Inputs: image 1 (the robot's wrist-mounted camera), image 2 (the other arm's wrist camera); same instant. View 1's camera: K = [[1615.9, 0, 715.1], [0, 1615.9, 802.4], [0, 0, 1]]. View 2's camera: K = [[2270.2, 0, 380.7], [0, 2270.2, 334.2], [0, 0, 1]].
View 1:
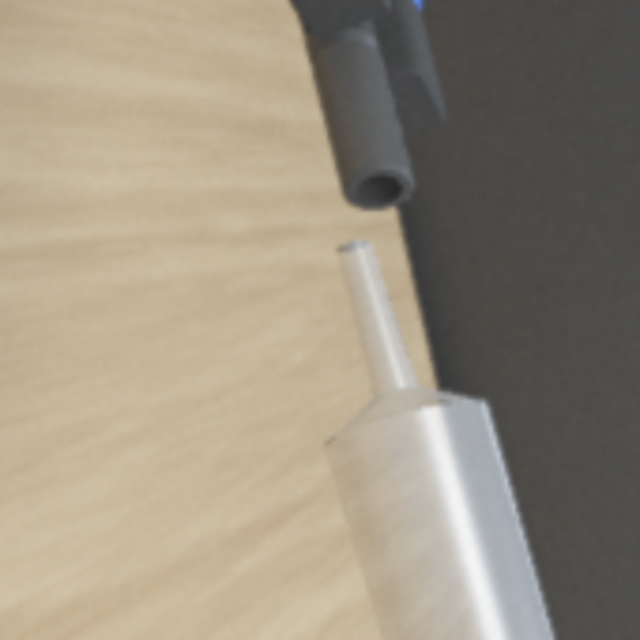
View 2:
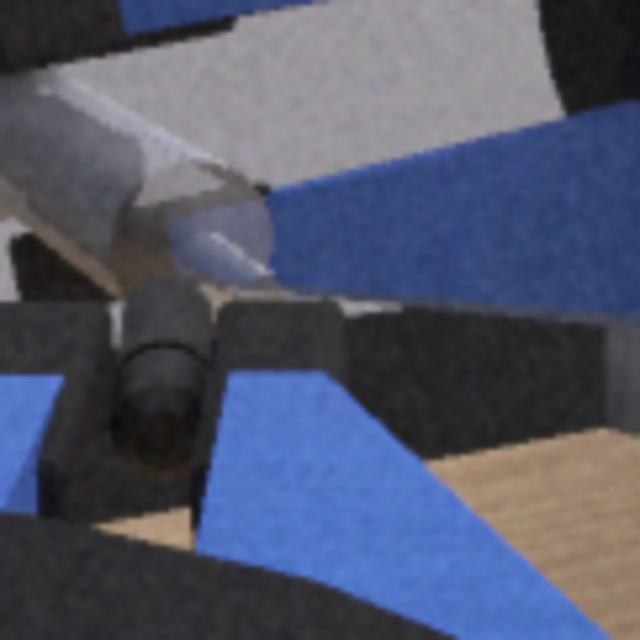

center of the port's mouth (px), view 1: [378, 190]
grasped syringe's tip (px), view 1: [352, 246]
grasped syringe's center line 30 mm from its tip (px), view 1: [447, 569]
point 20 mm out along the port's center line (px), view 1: [425, 372]
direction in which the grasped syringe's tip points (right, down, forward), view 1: [-0.26, -0.95, -0.14]
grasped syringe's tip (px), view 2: [265, 294]
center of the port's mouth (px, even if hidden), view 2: [168, 317]
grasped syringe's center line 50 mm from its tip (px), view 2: [70, 165]
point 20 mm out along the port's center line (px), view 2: [171, 236]
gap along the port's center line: 10.2 mm
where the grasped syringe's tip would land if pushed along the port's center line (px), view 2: [268, 338]
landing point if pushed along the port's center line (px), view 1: [329, 150]
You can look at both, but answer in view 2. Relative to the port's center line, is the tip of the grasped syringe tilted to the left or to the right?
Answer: right
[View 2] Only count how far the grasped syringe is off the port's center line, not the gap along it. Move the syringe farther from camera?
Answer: No
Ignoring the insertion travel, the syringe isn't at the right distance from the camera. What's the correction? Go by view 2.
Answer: Bring it closer to the camera.
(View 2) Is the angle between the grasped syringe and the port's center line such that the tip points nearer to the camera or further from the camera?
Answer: nearer
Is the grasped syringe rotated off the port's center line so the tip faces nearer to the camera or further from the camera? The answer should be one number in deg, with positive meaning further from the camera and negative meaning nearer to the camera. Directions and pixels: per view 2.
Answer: -3
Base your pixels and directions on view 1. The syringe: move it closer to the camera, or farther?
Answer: Farther
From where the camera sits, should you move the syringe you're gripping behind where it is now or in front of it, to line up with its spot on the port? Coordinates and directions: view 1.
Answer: Behind
